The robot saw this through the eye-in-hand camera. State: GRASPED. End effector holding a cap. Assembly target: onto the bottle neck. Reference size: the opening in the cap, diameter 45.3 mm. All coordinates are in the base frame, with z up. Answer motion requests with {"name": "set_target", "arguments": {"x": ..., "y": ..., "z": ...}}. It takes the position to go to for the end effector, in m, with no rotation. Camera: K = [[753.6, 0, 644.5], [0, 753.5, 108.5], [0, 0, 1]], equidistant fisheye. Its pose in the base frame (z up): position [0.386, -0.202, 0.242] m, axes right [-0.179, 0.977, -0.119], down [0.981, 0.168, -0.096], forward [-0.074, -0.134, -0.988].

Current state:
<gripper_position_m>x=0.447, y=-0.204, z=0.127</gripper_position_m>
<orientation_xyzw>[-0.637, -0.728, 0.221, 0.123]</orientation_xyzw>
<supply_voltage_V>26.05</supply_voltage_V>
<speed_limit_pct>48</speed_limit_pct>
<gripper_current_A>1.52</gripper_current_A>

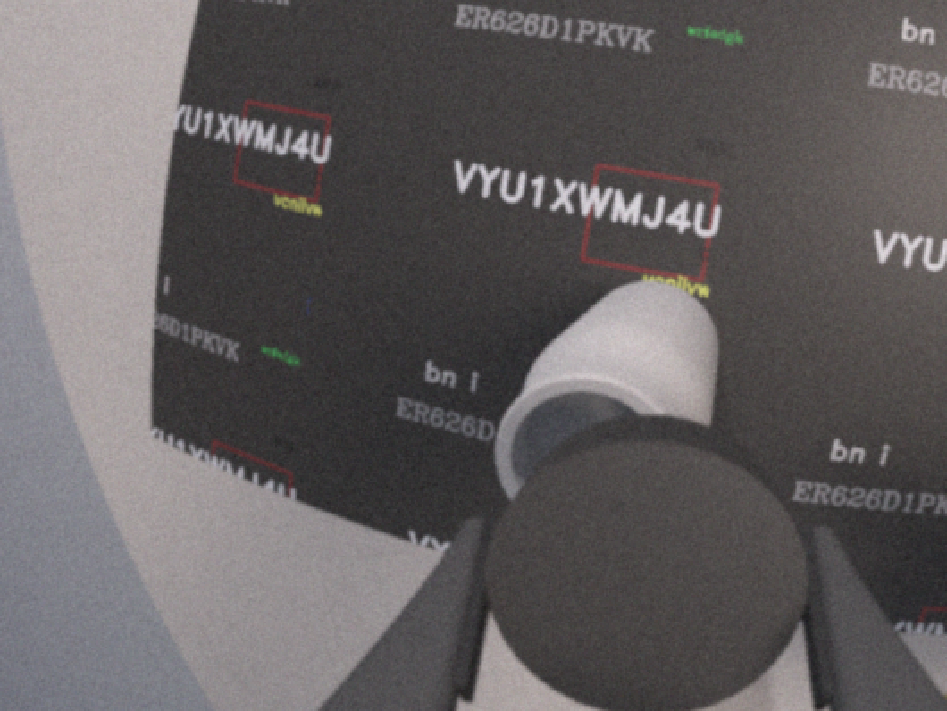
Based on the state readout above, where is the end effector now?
x=0.447, y=-0.204, z=0.127
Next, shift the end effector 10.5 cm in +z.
{"name": "set_target", "arguments": {"x": 0.447, "y": -0.204, "z": 0.232}}
